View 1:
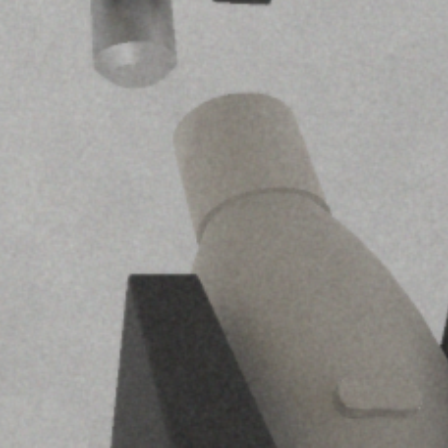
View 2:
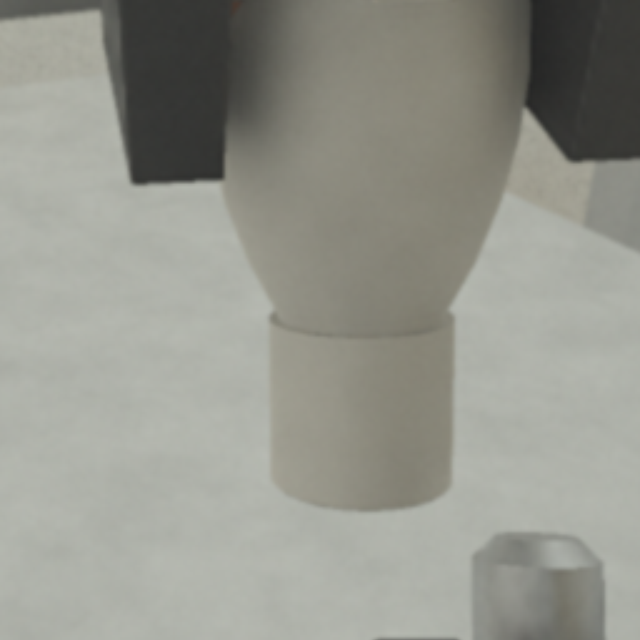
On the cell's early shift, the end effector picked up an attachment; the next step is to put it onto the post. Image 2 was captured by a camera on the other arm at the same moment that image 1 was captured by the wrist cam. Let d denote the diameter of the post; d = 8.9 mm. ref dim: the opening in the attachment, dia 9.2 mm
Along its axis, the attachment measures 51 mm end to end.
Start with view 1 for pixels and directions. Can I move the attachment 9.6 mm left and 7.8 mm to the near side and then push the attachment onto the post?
No. Tilt the attachment's back end 7° left and 14° to the far side, pivoting on its leading end. Then make that move, and slide it straight on.
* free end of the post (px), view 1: (135, 76)
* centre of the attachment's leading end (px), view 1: (233, 132)
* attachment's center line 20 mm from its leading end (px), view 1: (284, 294)
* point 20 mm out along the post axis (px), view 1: (148, 259)
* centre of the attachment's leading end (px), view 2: (360, 480)
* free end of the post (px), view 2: (535, 536)
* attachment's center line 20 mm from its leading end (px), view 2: (360, 215)
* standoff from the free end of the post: 3.6 mm
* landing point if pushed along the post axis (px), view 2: (360, 528)
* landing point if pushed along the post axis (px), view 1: (229, 103)

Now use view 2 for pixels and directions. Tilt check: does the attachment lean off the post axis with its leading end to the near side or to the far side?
far side

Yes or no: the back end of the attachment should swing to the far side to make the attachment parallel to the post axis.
yes
